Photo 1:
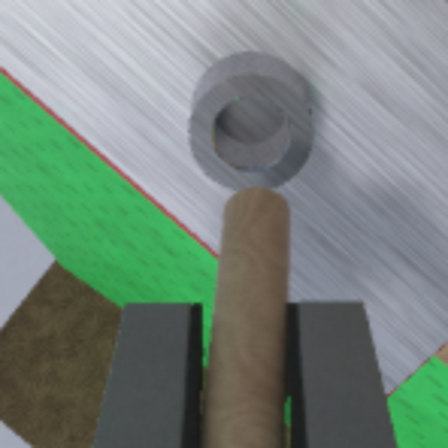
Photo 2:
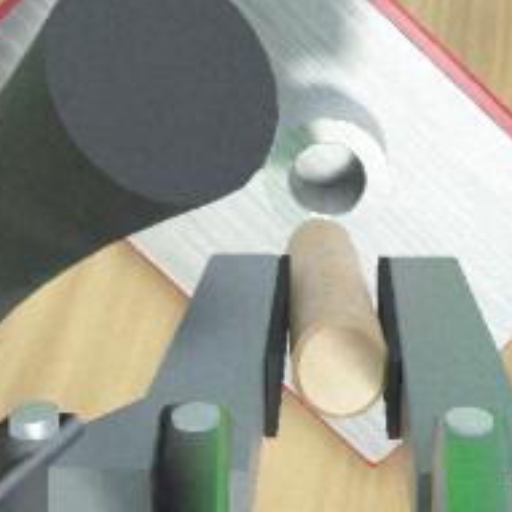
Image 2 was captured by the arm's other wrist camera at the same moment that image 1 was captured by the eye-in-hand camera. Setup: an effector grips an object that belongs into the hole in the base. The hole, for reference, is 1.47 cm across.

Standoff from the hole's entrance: 0.0325 m
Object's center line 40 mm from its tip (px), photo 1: (245, 395)
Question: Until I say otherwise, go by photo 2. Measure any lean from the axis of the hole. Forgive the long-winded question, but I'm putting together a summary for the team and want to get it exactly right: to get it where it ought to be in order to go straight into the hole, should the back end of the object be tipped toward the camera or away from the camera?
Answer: Away
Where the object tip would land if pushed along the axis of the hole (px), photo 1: (255, 140)
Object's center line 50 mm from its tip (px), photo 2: (337, 345)
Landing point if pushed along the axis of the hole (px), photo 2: (322, 173)
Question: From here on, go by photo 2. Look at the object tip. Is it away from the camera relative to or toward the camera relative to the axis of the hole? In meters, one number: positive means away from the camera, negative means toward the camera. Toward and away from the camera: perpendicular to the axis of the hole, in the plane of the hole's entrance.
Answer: -0.0013
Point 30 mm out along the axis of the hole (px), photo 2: (325, 252)
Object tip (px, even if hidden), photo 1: (257, 211)
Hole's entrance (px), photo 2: (326, 180)
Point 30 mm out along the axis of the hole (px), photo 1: (252, 197)
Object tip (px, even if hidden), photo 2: (320, 251)
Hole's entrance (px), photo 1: (251, 134)
